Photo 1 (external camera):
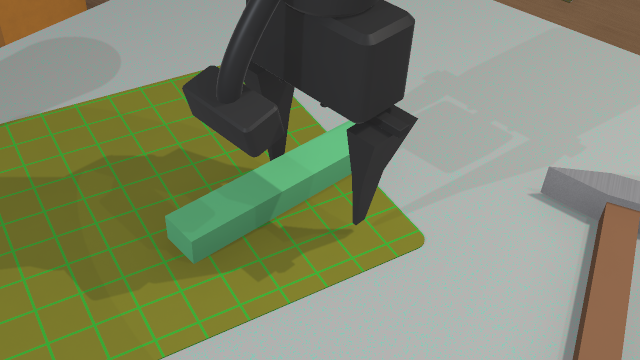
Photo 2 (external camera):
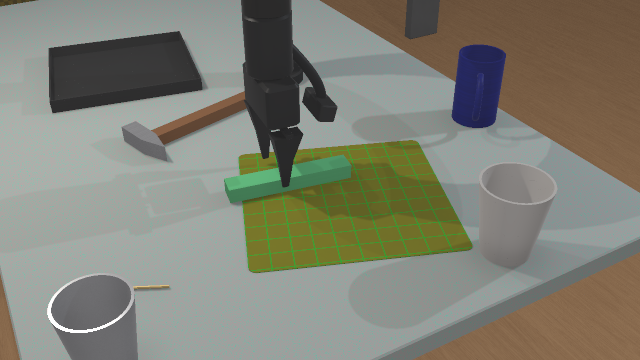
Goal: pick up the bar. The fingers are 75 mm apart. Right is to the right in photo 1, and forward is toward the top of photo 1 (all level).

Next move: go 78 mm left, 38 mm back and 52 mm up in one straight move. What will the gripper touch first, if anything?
Nothing
